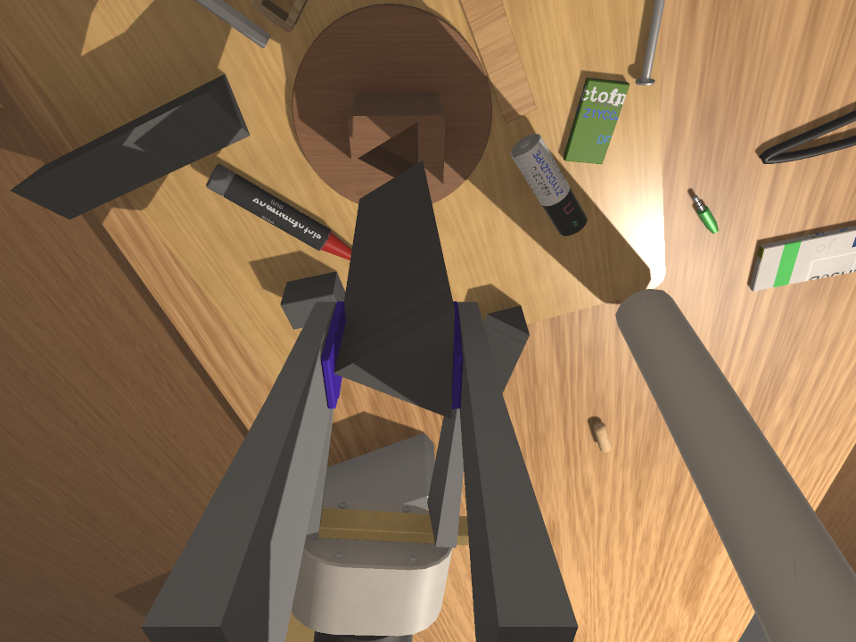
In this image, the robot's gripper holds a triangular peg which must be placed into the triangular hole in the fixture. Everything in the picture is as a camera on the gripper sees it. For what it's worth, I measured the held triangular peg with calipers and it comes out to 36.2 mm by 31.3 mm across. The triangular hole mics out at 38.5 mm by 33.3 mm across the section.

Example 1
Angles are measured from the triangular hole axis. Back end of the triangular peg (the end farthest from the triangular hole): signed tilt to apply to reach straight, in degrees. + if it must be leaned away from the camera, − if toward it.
7.7°
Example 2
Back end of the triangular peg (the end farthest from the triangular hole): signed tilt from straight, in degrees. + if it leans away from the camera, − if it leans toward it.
-7.7°
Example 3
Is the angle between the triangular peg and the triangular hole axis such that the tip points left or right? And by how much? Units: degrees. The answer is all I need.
left, 1.2°
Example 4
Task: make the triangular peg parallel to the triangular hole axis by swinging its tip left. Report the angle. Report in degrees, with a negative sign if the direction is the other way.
-1.2
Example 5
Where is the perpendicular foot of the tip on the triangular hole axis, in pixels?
[397, 191]
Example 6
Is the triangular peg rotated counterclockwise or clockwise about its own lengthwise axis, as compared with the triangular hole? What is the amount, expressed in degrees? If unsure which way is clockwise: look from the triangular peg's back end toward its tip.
0.0°
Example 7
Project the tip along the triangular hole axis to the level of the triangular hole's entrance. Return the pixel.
[401, 164]
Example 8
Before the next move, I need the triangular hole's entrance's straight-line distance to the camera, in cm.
29.1 cm
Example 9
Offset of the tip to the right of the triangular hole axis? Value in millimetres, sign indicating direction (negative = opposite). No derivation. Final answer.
2.2
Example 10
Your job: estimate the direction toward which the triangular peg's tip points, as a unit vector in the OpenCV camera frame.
[-0.06, -0.54, 0.84]
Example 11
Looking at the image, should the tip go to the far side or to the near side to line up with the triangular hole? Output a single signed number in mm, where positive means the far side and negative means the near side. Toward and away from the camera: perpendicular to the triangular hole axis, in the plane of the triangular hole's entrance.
-3.6
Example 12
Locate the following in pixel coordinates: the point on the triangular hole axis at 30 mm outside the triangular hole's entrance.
[397, 181]
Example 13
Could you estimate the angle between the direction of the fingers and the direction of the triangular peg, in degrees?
3.7°
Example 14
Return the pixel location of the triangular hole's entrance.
[397, 157]
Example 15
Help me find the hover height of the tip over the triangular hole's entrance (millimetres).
41.2 mm
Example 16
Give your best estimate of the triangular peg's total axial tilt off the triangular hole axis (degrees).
7.8°
